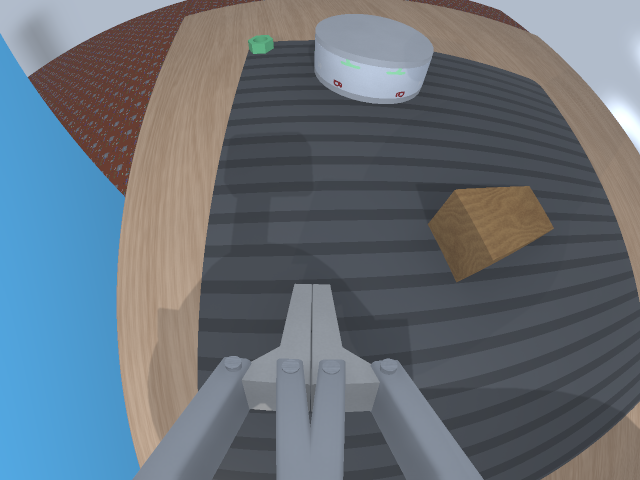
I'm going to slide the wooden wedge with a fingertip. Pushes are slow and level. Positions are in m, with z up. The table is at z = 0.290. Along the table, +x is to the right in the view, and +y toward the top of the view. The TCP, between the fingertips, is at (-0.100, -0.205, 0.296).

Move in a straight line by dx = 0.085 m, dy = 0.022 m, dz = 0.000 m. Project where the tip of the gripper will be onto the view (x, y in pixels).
(482, 248)

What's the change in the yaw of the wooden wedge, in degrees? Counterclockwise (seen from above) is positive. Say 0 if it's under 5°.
8

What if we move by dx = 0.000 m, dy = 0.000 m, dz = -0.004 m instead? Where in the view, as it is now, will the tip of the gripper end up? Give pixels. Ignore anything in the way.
(312, 300)

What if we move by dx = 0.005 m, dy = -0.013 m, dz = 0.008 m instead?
(324, 327)

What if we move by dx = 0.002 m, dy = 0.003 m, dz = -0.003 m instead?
(316, 293)
